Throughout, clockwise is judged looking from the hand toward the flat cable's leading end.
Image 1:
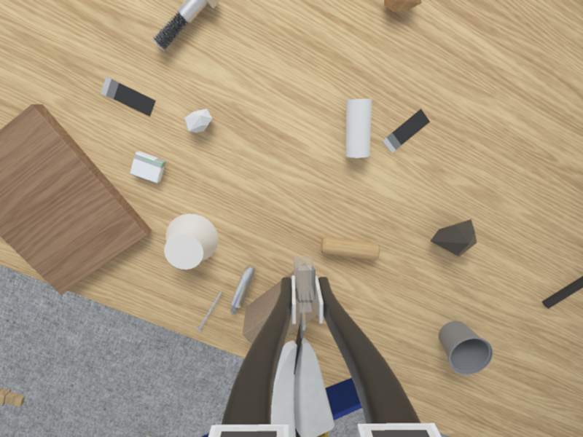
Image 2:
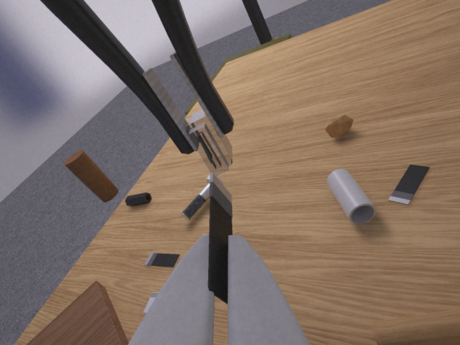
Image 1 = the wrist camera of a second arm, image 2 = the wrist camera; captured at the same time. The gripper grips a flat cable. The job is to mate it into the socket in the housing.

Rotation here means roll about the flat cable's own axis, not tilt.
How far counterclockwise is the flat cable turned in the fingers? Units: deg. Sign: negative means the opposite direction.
+27

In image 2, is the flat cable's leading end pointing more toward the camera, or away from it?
Away
